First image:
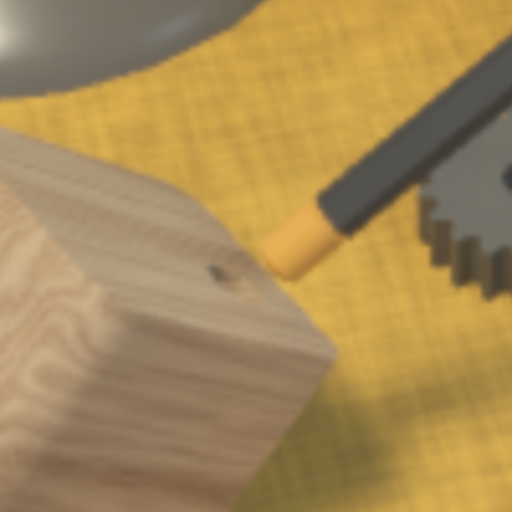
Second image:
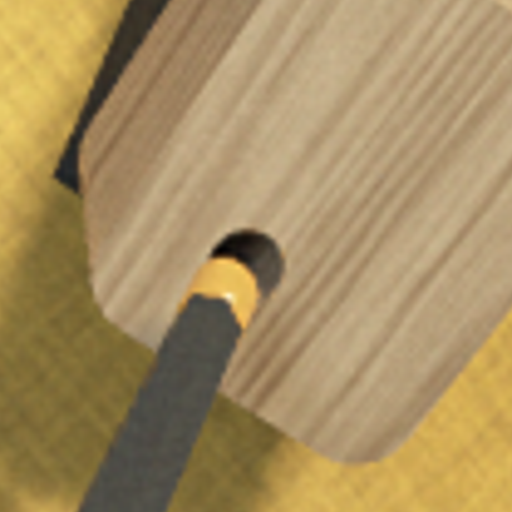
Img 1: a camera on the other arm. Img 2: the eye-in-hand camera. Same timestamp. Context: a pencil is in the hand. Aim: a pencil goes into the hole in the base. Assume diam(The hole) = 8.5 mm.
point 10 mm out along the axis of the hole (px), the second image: [254, 303]
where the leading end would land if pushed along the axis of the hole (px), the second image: [220, 272]
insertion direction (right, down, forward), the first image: [-0.56, 0.81, 0.19]
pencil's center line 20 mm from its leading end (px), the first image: [386, 173]
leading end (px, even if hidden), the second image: [224, 289]
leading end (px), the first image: [273, 265]
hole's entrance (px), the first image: [235, 284]
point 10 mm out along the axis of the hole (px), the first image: [277, 225]
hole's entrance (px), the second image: [245, 269]

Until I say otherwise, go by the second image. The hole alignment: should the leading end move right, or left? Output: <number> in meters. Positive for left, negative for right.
-0.0027

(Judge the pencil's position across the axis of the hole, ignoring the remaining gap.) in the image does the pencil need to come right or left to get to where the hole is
right
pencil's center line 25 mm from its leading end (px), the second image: [182, 380]

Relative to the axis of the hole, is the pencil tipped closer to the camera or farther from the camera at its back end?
closer

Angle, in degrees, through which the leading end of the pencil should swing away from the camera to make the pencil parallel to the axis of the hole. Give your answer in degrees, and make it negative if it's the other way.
-5

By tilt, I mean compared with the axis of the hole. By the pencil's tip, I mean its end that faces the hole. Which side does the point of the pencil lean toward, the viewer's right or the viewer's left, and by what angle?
The viewer's right, 14°

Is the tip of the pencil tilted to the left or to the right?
The tip is tilted to the right.
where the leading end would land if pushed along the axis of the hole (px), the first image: [252, 296]
